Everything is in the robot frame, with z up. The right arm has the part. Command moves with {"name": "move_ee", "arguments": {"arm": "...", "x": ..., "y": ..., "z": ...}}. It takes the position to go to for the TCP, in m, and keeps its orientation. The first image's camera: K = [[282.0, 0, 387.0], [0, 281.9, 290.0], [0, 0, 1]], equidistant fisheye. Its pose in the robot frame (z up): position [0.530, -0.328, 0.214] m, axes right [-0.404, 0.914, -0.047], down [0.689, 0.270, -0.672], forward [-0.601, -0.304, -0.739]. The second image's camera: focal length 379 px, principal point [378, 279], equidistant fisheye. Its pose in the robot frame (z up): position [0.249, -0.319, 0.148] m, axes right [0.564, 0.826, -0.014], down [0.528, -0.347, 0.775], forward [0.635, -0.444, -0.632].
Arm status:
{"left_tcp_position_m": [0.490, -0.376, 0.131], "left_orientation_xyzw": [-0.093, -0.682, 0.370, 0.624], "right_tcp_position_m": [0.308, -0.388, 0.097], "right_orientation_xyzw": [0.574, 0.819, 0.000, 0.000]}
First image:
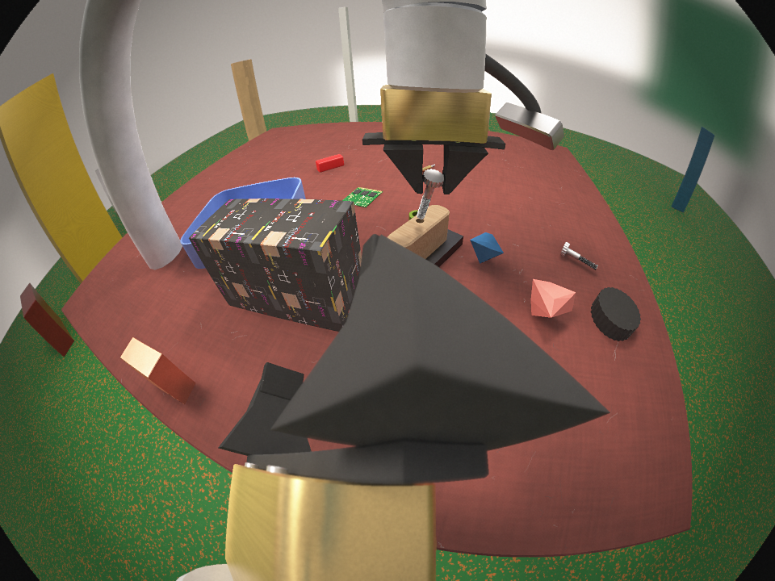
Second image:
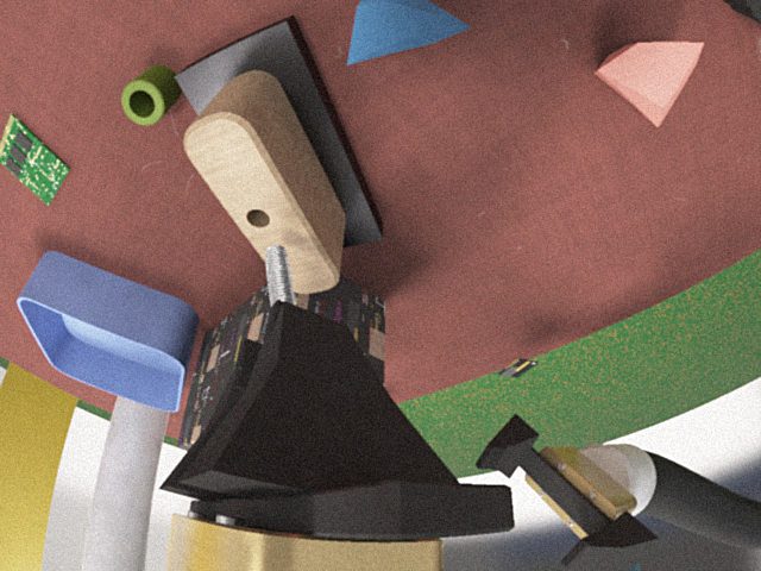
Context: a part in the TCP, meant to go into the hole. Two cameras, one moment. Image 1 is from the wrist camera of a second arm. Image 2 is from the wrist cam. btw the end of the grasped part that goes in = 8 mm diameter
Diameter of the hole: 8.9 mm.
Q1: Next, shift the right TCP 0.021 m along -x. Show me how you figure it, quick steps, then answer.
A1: Now at [0.308, -0.388, 0.097]
Move by [-0.021, 0.000, 0.000]
x: 0.308 - 0.021 = 0.287
y: -0.388 + 0.000 = -0.388
z: 0.097 + 0.000 = 0.097
Final answer: {"name": "move_ee", "arguments": {"arm": "right", "x": 0.287, "y": -0.388, "z": 0.097}}
